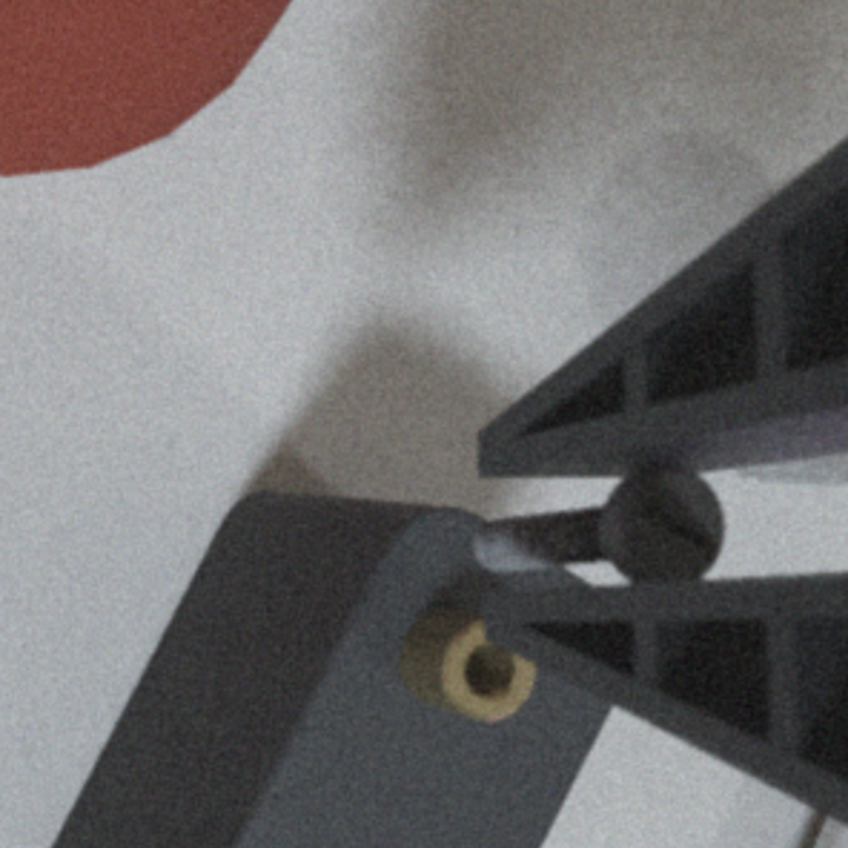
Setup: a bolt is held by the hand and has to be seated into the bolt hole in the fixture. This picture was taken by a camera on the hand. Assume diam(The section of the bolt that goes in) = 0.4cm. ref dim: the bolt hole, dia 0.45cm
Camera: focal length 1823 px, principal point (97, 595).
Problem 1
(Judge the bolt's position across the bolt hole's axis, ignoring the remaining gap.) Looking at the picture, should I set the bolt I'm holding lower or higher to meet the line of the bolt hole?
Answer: lower

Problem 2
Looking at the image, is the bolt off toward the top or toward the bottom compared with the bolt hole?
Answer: It's off toward the top of the image.

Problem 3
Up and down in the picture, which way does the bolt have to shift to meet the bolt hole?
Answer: Down

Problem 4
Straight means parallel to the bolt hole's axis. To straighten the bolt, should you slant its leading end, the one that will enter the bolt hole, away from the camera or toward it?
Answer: toward

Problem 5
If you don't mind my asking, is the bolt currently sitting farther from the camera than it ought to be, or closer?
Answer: closer

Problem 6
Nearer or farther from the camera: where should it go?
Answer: farther

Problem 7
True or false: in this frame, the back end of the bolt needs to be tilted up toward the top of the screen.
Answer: False

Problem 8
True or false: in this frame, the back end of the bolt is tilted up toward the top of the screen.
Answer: True
